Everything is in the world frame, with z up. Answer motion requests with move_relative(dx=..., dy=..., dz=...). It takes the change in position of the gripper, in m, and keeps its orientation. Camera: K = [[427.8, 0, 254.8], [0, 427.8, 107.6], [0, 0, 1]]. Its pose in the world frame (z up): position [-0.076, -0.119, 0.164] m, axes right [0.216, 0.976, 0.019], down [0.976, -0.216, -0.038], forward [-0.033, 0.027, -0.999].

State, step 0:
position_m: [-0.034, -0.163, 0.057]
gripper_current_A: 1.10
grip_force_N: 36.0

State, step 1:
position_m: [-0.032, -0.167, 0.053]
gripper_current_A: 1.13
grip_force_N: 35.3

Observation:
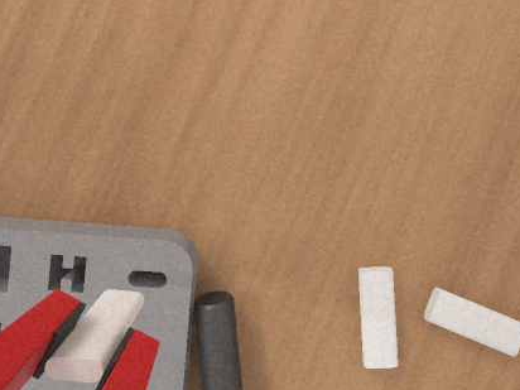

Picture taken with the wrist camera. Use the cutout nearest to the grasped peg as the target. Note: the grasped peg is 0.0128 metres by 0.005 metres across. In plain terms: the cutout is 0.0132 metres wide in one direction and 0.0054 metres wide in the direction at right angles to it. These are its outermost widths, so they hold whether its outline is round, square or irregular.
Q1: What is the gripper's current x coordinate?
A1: -0.032 m
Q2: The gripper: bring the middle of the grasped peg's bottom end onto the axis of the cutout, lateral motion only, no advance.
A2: move_relative(dx=0.001, dy=0.003, dz=0.000)
